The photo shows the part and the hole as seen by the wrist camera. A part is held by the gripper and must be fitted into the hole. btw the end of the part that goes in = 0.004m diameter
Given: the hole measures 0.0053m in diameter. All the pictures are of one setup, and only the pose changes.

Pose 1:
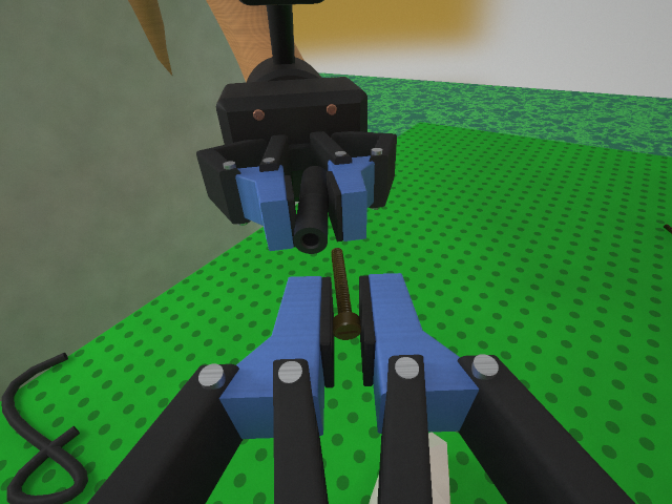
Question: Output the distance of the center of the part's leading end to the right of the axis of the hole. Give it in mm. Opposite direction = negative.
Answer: 9

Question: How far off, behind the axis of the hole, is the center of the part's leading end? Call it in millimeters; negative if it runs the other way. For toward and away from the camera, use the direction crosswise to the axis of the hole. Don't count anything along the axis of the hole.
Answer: 2

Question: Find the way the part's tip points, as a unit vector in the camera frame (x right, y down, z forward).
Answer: [-0.11, -0.65, 0.75]

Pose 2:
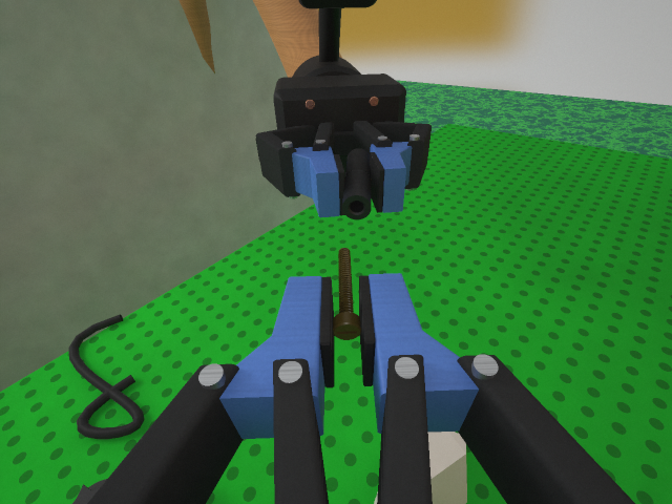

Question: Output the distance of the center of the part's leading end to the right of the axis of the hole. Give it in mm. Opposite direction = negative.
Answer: -4

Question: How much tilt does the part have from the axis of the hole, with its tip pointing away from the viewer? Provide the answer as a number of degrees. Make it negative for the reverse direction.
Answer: 0

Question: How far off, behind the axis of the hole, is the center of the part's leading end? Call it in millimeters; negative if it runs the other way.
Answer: 0

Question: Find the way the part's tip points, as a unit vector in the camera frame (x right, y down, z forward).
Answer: [-0.03, -0.66, 0.76]

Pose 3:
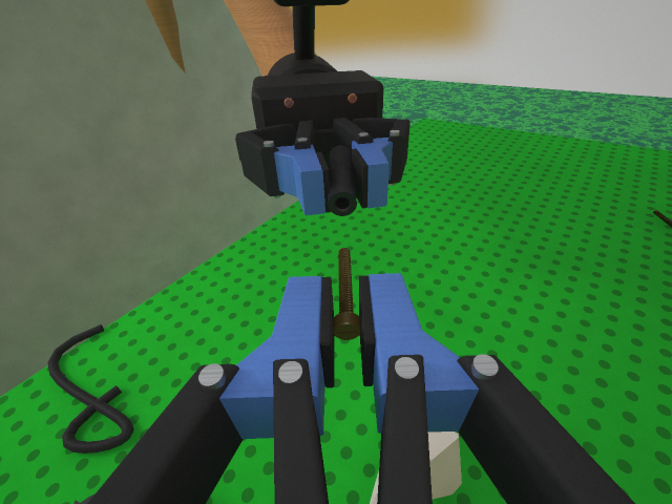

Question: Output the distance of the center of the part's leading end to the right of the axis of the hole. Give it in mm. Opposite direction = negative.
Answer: 0

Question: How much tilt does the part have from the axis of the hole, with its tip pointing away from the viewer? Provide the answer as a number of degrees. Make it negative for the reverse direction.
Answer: 0

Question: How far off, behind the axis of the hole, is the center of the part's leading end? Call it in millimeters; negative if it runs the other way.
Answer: 0

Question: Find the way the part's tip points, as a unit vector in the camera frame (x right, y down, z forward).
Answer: [-0.03, -0.66, 0.76]

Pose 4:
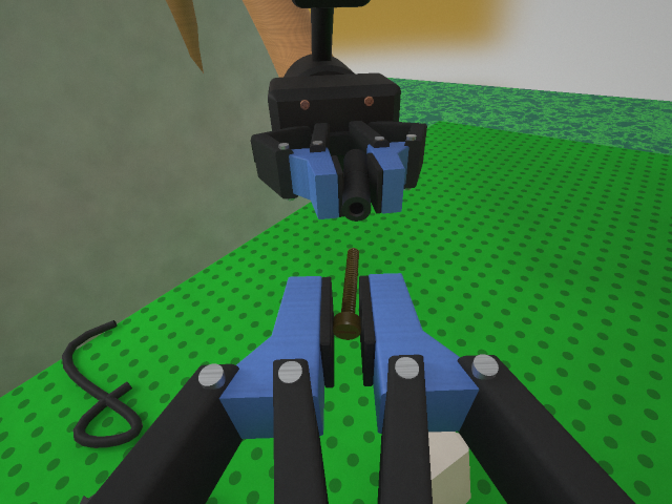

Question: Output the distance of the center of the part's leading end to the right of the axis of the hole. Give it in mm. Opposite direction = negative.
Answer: -1

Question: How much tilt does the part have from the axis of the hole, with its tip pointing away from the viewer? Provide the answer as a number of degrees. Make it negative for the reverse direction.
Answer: 0

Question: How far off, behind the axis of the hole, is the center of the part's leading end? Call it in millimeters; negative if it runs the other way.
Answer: 0

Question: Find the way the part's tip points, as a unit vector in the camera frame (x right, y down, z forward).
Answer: [0.07, -0.65, 0.76]

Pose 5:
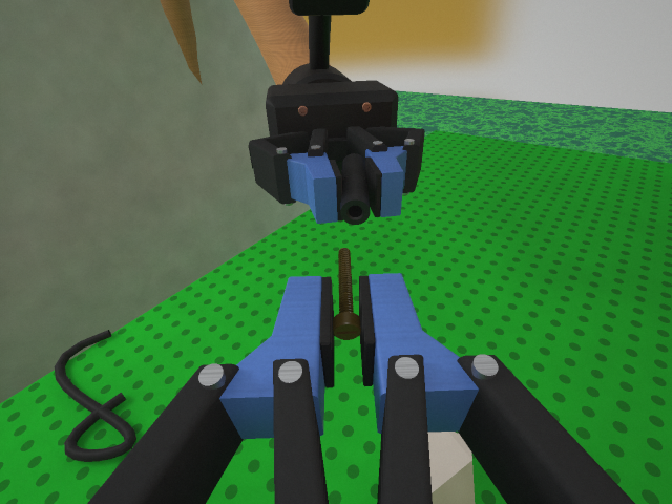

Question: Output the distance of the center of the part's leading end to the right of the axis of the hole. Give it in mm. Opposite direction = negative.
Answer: -4

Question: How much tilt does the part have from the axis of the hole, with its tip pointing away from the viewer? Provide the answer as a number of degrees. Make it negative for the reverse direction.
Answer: -2

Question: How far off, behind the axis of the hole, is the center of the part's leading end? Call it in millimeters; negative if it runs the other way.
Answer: 0

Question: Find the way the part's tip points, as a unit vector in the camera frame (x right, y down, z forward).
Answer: [-0.03, -0.66, 0.76]

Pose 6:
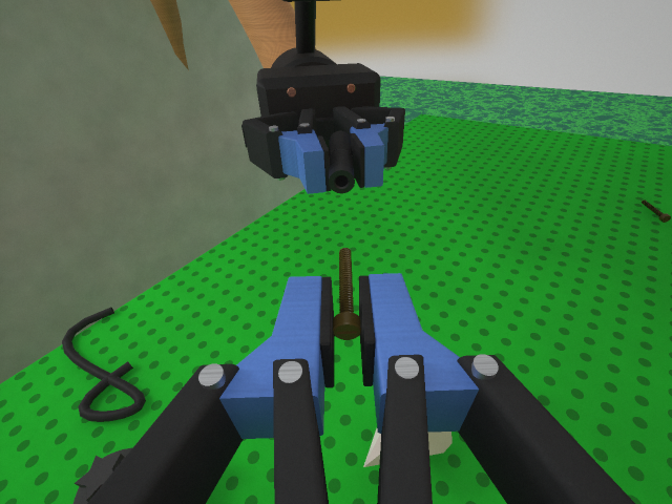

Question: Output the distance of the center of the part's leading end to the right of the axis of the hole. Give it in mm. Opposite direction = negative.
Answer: 0

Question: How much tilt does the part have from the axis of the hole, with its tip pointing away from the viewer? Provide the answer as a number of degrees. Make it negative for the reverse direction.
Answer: 0

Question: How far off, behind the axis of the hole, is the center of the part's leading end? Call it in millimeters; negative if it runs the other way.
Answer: 0

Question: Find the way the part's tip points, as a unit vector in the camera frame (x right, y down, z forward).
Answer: [-0.02, -0.66, 0.75]

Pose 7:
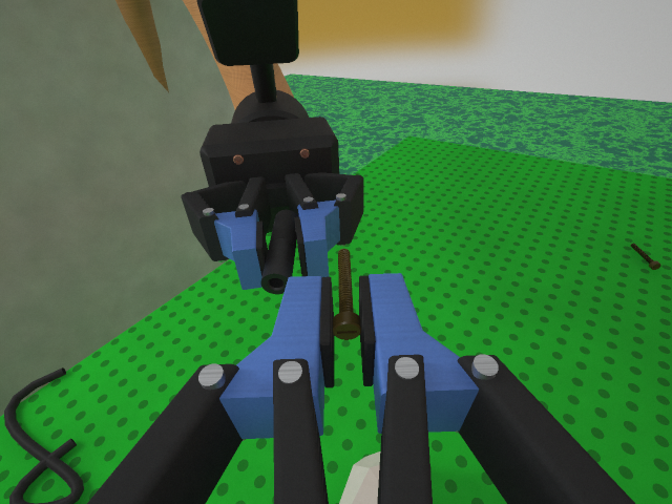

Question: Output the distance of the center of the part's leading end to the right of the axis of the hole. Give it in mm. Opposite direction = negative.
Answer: 23

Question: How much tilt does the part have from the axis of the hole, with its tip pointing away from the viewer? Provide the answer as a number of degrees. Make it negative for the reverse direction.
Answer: 1

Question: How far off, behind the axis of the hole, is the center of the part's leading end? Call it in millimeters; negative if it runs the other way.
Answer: -23

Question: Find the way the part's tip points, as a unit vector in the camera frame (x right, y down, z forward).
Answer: [-0.03, -0.64, 0.77]

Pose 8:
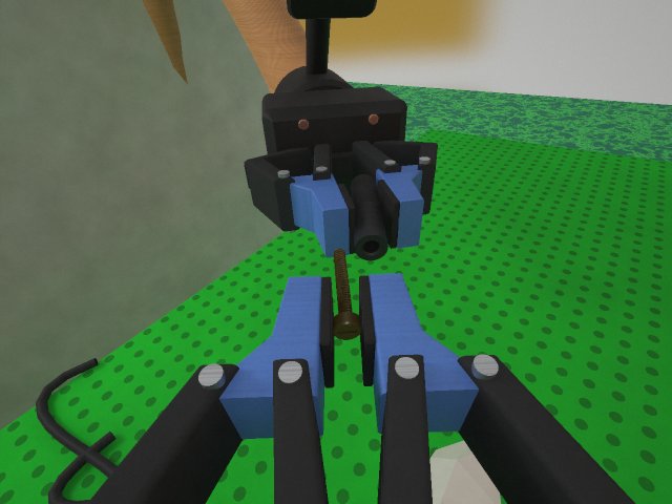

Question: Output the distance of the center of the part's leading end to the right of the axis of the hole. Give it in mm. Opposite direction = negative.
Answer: -11

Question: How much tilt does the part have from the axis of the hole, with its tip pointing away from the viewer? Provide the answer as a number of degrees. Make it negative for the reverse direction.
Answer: 0

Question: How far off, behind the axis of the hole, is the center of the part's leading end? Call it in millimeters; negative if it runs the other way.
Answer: -1

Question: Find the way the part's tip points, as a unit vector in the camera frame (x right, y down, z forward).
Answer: [-0.08, -0.64, 0.76]
